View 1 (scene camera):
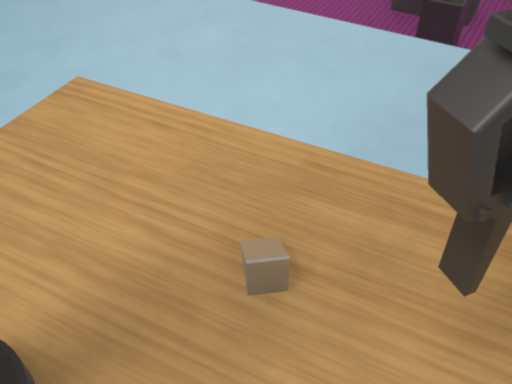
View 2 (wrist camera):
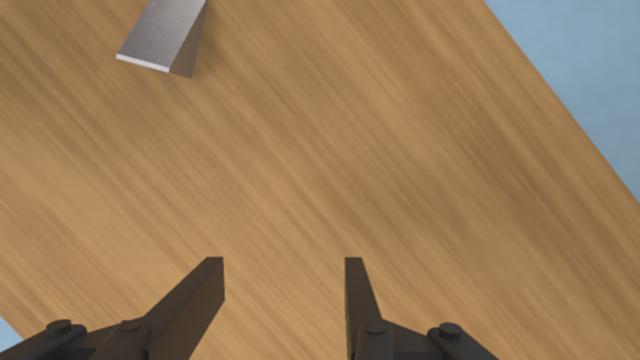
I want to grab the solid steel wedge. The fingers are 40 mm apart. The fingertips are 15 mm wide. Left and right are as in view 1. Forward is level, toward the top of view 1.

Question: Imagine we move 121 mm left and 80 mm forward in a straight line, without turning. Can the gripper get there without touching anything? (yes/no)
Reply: yes
